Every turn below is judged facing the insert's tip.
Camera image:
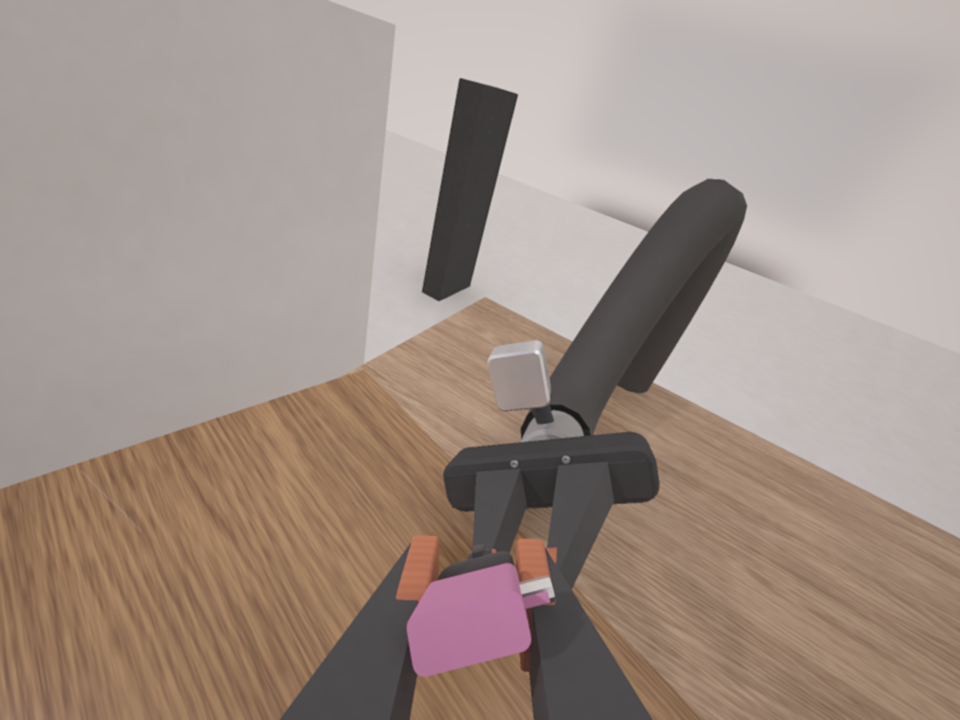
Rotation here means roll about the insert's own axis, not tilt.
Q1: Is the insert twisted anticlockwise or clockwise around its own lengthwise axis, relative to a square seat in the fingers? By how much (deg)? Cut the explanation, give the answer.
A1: clockwise, 15°
